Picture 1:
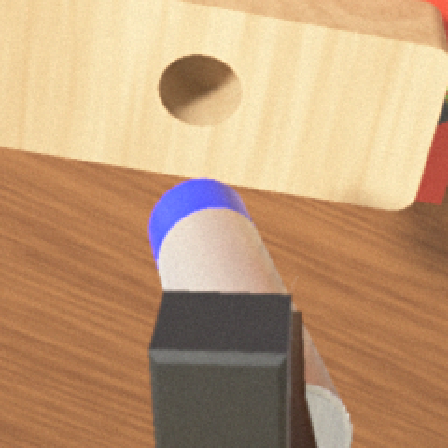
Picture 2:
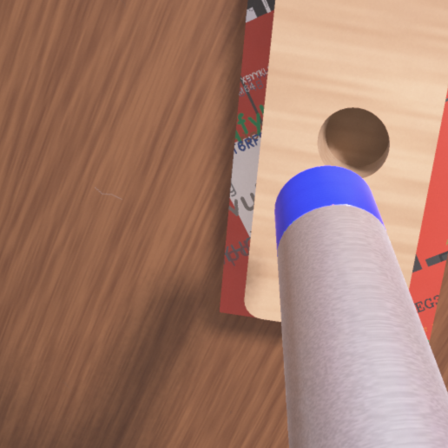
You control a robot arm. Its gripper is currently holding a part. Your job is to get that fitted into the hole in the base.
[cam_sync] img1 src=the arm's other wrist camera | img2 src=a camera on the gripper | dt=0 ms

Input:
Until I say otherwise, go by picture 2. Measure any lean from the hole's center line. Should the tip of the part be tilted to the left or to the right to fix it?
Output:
The tip should be tilted to the right.
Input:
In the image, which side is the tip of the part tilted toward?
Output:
Left
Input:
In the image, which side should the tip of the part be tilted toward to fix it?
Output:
Right
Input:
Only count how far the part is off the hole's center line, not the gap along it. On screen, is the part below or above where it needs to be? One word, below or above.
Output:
below
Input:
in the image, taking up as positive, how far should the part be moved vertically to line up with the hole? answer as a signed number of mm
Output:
+6 mm
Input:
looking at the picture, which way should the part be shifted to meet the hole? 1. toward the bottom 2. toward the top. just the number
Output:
2
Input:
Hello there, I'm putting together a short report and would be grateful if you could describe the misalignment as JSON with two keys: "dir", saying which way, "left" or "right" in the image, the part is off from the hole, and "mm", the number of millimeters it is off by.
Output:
{"dir": "left", "mm": 3}
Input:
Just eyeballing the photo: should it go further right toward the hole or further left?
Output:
It should go further right.
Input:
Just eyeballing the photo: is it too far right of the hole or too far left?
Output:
It's too far left.
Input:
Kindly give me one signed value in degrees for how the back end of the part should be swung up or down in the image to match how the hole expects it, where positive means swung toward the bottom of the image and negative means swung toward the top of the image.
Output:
-17.4°
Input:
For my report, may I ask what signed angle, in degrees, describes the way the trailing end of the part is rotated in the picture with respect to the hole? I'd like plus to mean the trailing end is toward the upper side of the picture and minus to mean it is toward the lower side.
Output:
-17.4°
